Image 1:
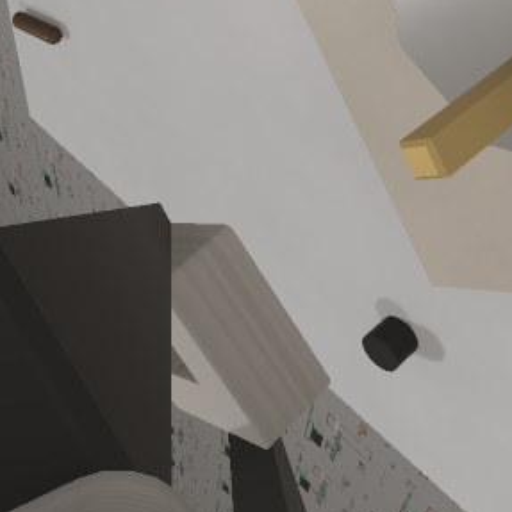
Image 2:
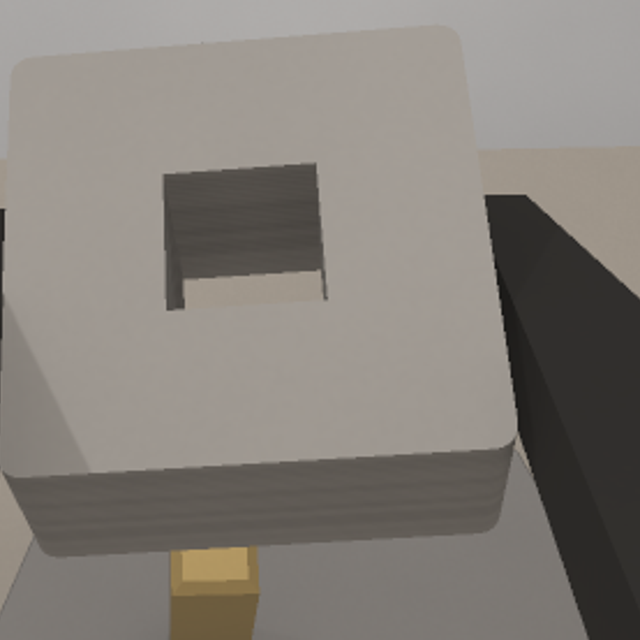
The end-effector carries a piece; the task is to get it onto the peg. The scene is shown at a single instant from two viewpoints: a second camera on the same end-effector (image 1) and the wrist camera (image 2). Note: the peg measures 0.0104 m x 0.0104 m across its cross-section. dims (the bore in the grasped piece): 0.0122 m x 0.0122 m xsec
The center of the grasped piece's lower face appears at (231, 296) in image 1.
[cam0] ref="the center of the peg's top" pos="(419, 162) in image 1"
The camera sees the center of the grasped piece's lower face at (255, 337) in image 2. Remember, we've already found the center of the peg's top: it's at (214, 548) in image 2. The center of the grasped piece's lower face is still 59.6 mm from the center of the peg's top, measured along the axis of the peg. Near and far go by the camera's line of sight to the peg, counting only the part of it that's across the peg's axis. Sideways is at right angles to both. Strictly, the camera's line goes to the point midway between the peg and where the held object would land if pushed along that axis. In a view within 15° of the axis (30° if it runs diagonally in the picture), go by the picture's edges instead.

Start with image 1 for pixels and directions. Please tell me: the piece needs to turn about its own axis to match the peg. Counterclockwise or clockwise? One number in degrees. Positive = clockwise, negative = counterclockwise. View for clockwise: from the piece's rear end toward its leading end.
0
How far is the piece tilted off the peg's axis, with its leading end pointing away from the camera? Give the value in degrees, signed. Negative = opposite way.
-4
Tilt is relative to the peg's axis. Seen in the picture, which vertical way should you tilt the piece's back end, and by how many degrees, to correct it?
Up, 5°
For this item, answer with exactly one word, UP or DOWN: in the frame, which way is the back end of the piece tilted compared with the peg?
DOWN
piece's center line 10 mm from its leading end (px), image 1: (196, 329)
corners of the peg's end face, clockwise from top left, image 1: (401, 149), (425, 146), (439, 175), (414, 177)
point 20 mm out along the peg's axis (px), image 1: (364, 205)
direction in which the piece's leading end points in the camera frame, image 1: [0.71, -0.58, 0.39]
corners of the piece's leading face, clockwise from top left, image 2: (45, 170), (448, 140), (502, 533), (37, 560)
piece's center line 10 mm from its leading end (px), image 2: (248, 281)
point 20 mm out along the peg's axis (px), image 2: (218, 491)
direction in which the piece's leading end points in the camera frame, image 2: [0.10, 0.53, 0.84]
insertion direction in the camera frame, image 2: [0.00, 0.50, 0.87]
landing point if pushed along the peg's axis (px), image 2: (231, 547)
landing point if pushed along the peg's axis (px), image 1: (416, 154)
